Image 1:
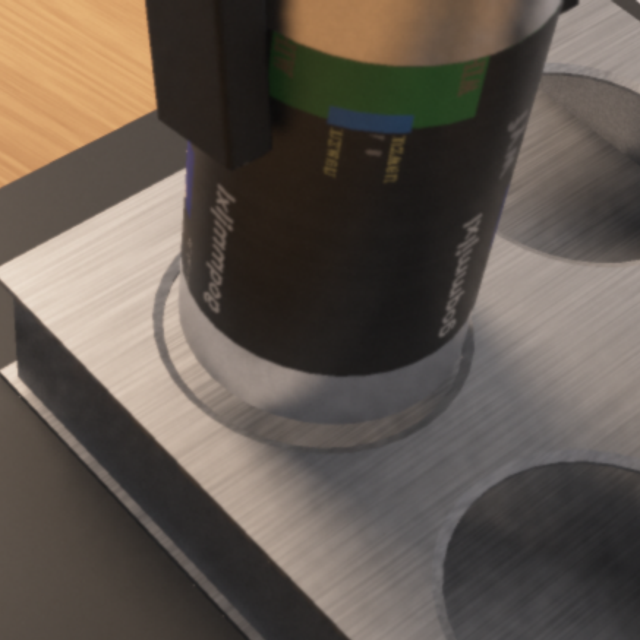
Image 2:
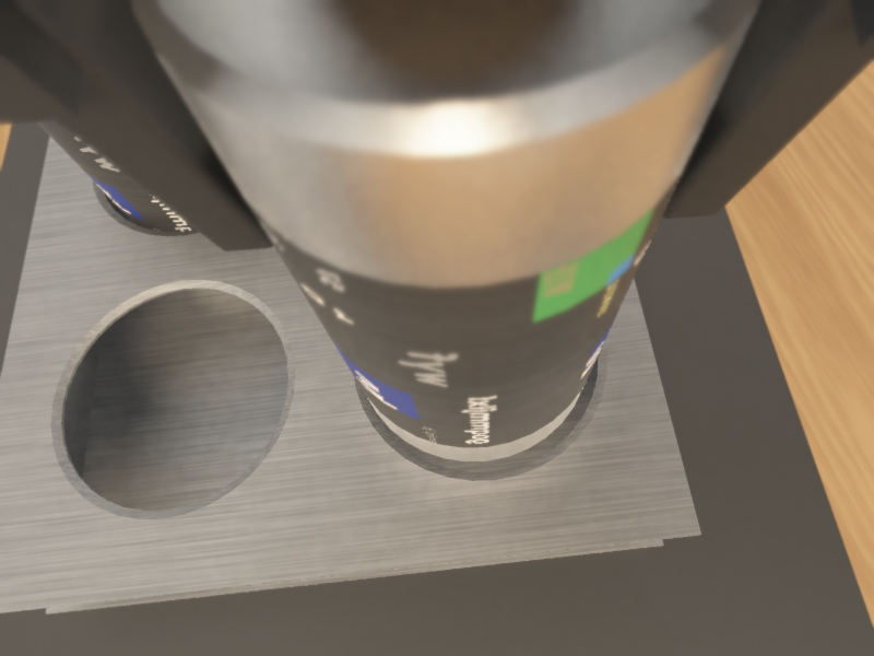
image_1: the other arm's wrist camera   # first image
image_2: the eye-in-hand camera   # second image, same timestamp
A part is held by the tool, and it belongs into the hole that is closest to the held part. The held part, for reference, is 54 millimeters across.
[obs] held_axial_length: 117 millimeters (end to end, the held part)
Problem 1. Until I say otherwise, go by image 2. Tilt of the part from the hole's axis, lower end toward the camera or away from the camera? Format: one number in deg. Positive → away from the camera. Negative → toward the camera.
0

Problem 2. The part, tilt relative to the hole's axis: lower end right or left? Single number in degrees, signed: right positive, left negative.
0

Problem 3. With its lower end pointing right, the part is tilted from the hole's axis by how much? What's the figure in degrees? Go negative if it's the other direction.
0

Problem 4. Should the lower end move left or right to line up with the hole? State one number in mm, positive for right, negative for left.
1

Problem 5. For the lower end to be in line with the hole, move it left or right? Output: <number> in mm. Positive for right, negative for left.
1
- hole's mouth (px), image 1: (314,322)
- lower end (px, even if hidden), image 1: (321,315)
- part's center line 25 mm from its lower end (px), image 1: (337,223)
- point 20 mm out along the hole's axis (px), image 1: (327,250)
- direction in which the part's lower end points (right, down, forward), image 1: [-0.08, 0.59, 0.80]
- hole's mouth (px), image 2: (477,352)
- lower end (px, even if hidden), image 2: (472,349)
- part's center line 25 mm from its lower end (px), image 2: (469,304)
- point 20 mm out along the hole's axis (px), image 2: (475,317)
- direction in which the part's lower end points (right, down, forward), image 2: [0.08, 0.40, 0.91]
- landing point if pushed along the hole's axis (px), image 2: (472,351)
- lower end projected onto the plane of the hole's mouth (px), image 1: (320,320)

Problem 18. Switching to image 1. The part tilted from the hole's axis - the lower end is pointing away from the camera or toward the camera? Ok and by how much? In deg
0°
